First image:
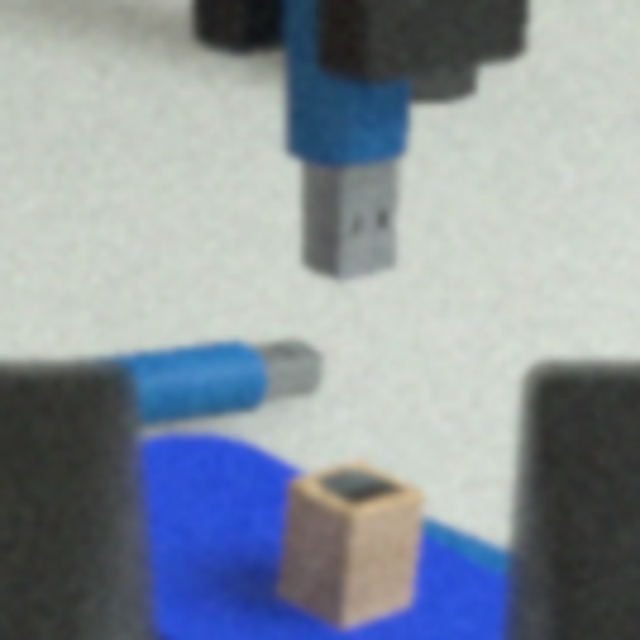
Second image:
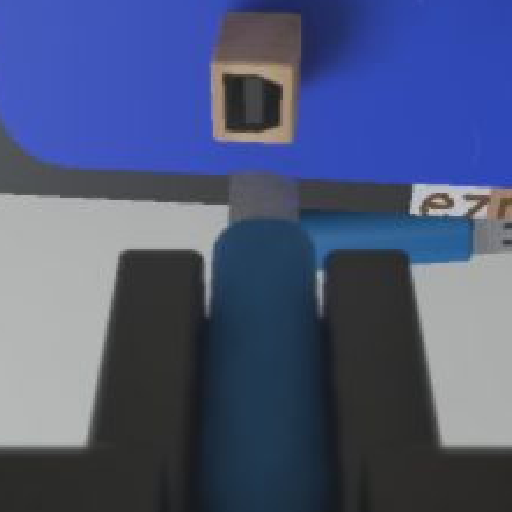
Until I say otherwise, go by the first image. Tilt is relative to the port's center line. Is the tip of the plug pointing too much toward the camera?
Yes
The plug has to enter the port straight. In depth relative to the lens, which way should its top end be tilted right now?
Toward the lens
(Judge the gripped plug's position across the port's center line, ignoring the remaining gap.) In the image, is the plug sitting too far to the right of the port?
No
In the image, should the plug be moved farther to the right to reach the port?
Yes
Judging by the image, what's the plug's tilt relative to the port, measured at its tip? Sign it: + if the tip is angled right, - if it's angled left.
4°
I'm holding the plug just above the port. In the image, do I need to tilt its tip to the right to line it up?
No
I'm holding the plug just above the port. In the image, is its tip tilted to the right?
Yes
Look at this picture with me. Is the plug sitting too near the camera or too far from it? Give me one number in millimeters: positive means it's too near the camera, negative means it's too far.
-1.2 mm
